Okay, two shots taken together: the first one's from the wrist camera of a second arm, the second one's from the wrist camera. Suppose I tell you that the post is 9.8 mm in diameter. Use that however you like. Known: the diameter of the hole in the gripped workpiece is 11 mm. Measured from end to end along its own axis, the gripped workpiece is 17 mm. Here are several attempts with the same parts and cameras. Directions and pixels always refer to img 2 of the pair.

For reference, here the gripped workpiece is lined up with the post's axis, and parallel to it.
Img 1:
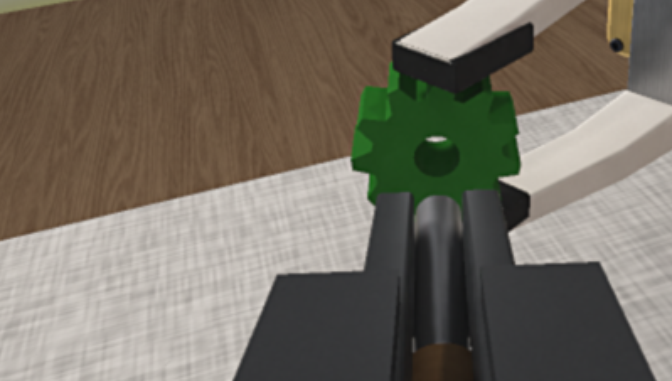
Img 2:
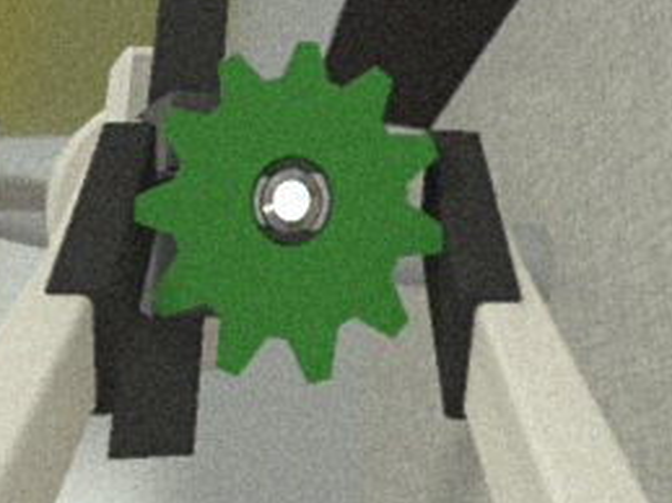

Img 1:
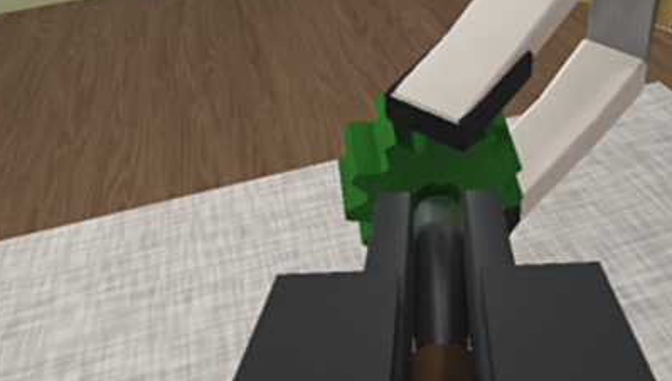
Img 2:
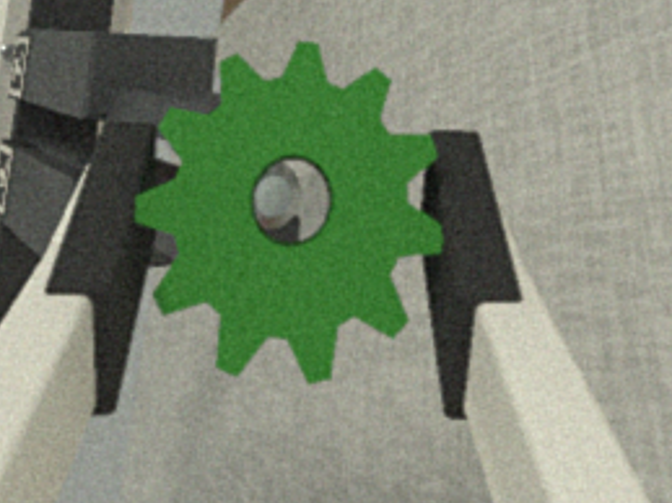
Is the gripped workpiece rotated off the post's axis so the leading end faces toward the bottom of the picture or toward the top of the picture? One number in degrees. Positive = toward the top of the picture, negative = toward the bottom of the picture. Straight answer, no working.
-9.5
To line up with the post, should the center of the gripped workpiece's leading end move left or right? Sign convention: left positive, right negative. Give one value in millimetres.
1.5
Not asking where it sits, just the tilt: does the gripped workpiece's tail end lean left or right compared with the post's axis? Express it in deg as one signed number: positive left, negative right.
12.7
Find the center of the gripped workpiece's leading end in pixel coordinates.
(291, 200)
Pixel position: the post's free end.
(273, 196)
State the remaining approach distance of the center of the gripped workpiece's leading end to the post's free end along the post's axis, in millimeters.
6.0 mm

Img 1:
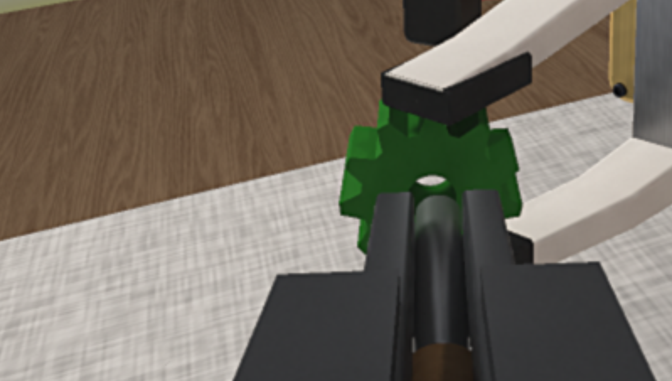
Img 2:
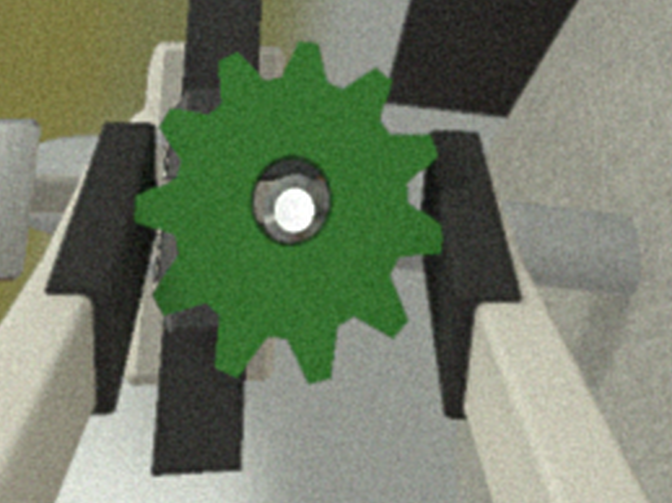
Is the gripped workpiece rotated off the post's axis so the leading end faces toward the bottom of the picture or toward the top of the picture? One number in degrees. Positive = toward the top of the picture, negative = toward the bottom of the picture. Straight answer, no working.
-0.6
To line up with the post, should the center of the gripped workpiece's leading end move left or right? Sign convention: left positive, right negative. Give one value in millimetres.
0.0
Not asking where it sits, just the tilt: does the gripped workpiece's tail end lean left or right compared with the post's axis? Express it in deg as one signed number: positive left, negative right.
-5.3
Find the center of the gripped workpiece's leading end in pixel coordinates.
(291, 200)
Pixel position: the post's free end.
(293, 210)
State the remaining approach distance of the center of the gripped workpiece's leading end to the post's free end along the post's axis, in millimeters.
4.2 mm

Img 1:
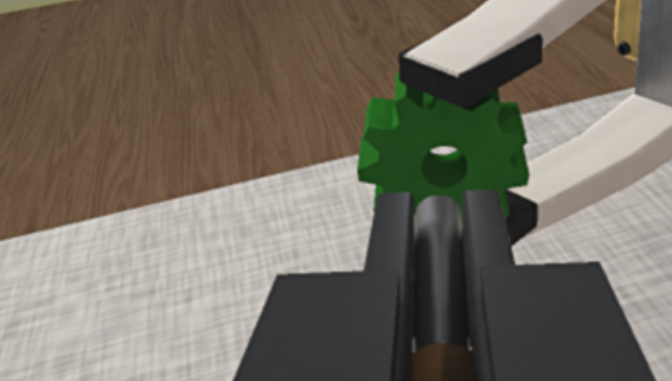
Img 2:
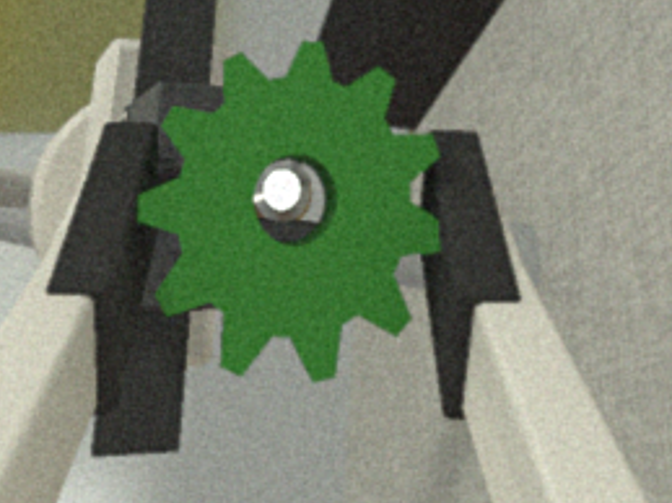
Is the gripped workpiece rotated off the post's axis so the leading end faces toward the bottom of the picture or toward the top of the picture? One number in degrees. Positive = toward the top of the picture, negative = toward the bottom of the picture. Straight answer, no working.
-0.2
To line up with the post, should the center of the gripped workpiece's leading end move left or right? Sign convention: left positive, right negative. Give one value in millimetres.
0.7
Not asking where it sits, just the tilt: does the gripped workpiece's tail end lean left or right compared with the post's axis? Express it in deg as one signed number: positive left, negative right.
-3.1
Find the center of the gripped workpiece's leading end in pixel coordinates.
(287, 200)
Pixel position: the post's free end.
(281, 189)
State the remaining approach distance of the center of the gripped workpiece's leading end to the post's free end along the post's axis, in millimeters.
18.0 mm
